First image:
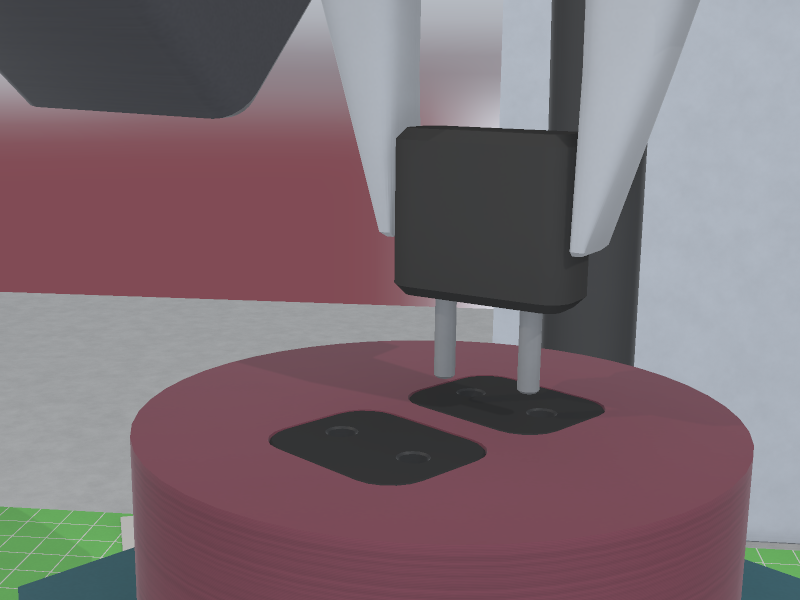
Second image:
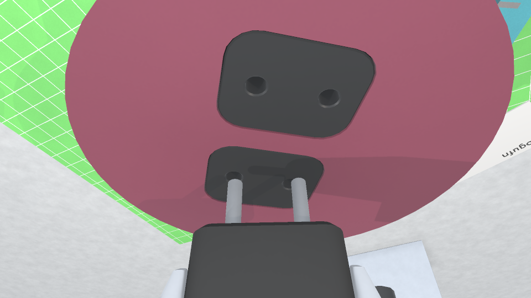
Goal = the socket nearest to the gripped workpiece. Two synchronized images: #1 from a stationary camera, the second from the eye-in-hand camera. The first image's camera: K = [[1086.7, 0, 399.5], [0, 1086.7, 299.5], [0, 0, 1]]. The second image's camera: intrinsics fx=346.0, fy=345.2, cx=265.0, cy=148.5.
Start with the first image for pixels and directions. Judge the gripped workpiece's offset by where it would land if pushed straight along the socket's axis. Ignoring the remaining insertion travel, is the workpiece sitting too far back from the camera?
No.

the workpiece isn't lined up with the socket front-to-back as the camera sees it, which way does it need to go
back, away from the camera

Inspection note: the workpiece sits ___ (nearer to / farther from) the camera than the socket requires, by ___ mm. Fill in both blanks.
Nearer to, 5 mm

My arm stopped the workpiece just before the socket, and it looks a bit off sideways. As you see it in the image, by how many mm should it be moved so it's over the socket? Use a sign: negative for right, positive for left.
-4 mm

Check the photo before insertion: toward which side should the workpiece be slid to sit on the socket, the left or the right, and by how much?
The right, 4 mm
